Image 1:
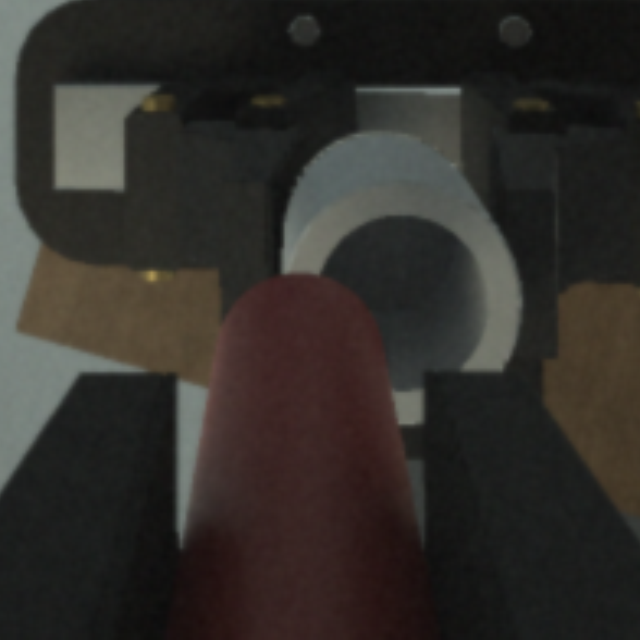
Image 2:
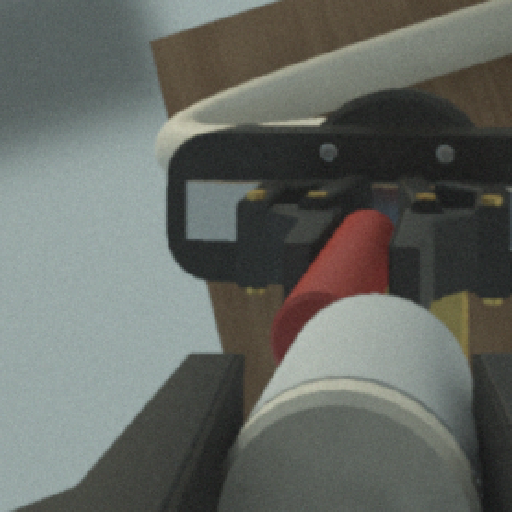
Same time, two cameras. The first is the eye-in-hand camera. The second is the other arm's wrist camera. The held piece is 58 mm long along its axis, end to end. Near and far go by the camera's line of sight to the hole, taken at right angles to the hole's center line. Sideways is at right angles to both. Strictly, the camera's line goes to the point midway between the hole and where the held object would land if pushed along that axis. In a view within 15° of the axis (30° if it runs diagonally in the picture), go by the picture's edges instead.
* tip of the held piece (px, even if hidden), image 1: (299, 353)
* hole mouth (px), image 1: (401, 302)
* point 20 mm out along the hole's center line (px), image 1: (426, 392)
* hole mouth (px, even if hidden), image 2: (377, 388)
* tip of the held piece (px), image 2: (317, 343)
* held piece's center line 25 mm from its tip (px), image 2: (345, 285)
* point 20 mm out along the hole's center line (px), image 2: (391, 326)
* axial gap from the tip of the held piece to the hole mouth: 11.0 mm
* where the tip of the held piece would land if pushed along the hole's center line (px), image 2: (299, 379)
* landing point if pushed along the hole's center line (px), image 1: (299, 308)

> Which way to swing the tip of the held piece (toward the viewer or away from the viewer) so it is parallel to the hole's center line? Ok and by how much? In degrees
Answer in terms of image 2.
1° toward

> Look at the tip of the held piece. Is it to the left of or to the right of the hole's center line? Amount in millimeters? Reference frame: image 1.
9.4 mm left

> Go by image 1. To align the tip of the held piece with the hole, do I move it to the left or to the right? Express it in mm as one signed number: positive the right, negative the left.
+9.4
